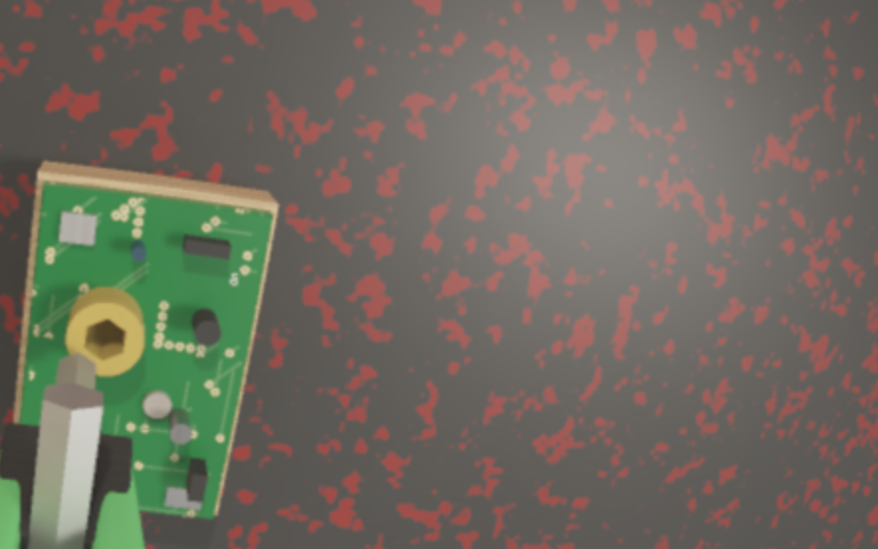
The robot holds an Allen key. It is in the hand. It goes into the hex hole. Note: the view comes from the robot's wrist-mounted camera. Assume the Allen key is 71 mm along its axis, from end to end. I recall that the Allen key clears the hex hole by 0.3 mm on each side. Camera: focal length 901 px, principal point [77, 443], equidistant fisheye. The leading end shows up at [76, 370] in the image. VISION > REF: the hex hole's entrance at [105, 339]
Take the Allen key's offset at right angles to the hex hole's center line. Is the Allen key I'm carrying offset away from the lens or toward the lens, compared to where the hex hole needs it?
It's offset away from the lens.
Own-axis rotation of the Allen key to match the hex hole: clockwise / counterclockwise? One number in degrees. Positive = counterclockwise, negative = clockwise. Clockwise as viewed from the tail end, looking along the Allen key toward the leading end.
0
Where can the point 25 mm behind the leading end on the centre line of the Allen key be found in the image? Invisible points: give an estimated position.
[70, 422]
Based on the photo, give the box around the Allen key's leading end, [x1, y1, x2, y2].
[60, 354, 93, 386]
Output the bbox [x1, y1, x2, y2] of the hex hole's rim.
[84, 319, 126, 360]
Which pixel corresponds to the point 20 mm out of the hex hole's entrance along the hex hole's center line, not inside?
[103, 376]
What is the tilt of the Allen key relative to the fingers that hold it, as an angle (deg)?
15°
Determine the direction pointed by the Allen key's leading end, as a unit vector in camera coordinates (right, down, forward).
[0.05, -0.45, 0.89]
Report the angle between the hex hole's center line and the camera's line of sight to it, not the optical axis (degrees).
20°
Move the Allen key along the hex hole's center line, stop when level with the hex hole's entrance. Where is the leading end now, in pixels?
[77, 366]
